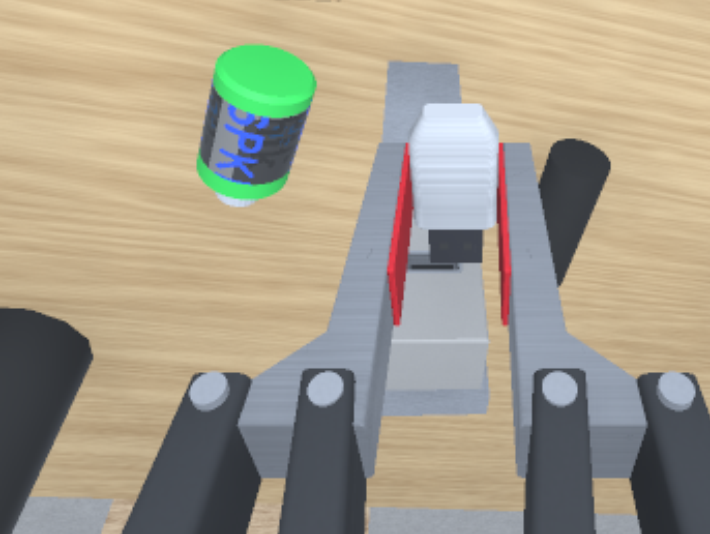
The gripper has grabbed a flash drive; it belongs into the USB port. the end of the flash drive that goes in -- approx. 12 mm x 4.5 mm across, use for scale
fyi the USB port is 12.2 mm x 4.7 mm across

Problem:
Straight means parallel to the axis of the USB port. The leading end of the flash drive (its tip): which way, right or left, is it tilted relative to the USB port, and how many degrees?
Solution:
Right, 5.3°

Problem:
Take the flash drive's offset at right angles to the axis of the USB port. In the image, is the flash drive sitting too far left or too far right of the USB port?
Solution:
Right

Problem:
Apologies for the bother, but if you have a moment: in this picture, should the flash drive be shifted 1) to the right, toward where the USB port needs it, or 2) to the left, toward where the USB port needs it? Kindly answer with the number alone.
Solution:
2

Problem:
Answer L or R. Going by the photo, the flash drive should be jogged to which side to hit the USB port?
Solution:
L
